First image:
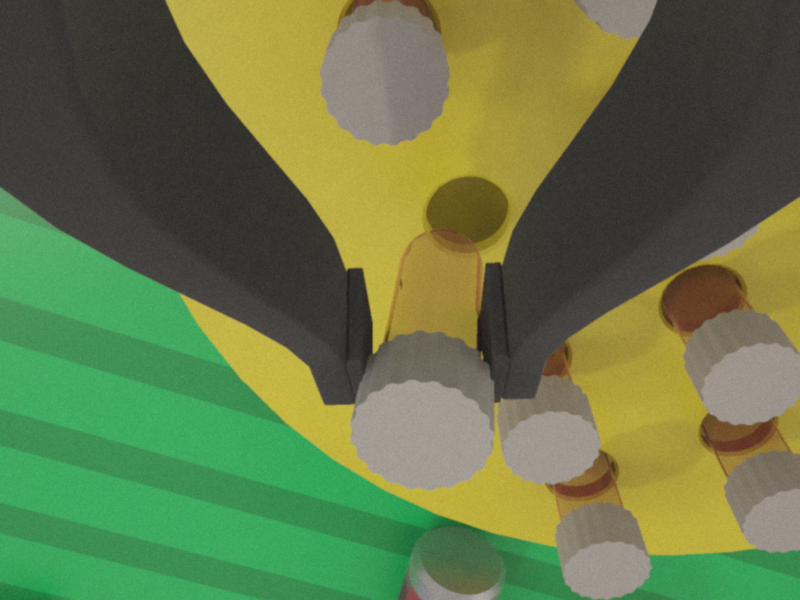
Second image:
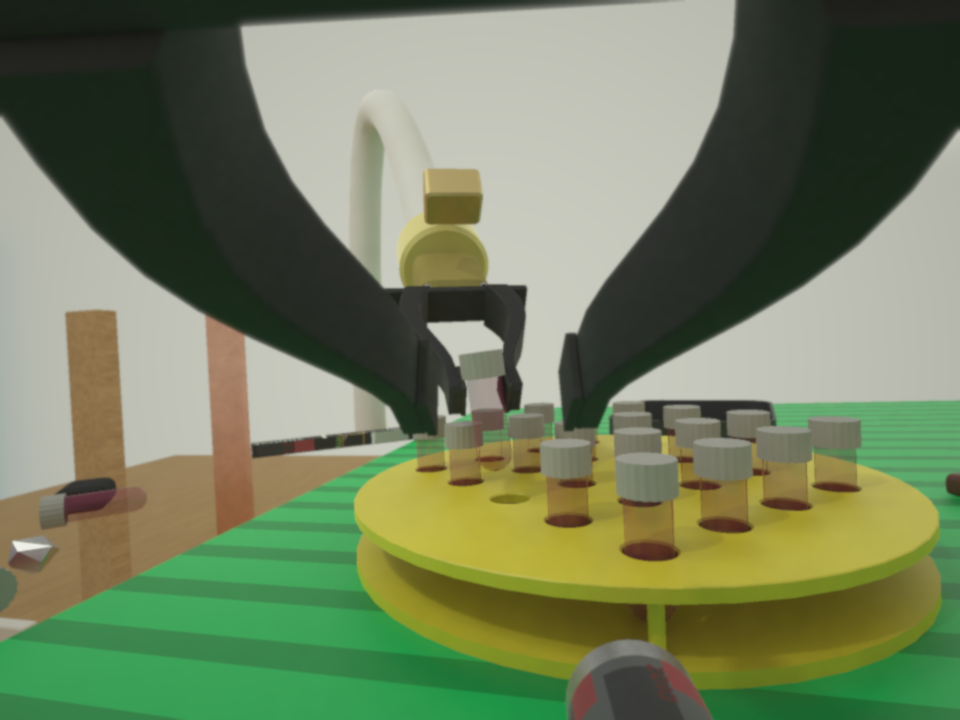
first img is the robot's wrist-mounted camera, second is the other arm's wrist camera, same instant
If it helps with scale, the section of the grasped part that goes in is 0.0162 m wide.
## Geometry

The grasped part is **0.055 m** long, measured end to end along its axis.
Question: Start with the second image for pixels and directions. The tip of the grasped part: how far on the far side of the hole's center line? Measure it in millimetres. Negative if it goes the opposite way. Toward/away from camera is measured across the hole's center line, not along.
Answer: -2
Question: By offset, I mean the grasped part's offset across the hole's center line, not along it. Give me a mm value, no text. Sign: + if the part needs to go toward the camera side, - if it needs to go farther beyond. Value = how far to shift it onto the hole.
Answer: -2
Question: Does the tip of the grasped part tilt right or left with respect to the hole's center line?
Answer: Right
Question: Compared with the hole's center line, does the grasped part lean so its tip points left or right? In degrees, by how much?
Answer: Right, 5 deg
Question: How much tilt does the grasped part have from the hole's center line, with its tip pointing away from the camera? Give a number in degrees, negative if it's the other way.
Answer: 1
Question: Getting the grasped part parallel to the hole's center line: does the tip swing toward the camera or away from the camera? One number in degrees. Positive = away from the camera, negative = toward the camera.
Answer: -1
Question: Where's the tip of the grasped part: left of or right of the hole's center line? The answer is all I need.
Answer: Left
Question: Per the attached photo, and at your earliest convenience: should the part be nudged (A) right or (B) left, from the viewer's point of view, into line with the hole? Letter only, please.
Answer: A
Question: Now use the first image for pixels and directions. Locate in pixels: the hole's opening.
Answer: (468, 217)
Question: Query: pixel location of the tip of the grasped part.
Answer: (443, 251)
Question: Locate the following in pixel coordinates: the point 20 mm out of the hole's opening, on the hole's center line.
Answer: (475, 262)
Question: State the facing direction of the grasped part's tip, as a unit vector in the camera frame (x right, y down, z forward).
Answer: [0.10, -0.52, 0.85]
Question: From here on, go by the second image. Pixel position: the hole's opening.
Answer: (510, 498)
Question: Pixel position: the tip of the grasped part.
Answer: (496, 470)
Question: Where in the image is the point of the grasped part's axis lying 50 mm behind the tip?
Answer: (481, 363)
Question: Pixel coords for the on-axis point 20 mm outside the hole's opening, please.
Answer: (508, 455)
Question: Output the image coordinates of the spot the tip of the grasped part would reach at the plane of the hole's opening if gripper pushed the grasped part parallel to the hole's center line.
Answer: (498, 499)
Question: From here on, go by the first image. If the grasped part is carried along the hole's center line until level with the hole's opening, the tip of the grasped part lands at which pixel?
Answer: (440, 221)
